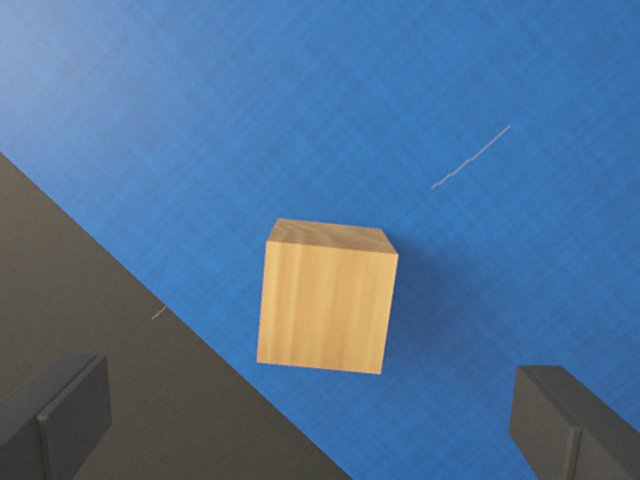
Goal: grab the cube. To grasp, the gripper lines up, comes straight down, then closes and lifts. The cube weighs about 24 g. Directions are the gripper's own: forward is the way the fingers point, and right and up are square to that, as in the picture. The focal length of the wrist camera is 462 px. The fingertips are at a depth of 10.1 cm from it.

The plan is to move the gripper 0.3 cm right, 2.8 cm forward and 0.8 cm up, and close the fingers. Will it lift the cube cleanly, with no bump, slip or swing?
Yes

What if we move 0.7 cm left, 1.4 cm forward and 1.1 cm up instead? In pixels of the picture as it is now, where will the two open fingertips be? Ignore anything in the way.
[104, 318] and [466, 326]
